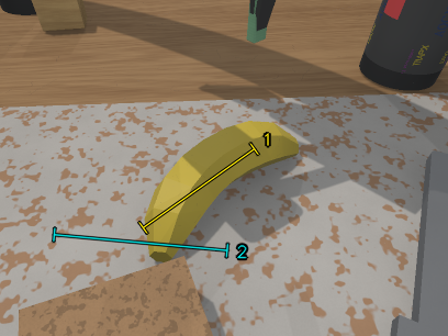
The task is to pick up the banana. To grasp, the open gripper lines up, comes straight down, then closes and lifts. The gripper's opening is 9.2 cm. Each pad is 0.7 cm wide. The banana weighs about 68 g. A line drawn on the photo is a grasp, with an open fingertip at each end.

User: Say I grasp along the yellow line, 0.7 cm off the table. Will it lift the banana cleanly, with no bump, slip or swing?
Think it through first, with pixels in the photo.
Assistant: Open fingertips: (143, 227) and (254, 149)
Way in: a finger hits the banana at (253, 122).
Answer: No
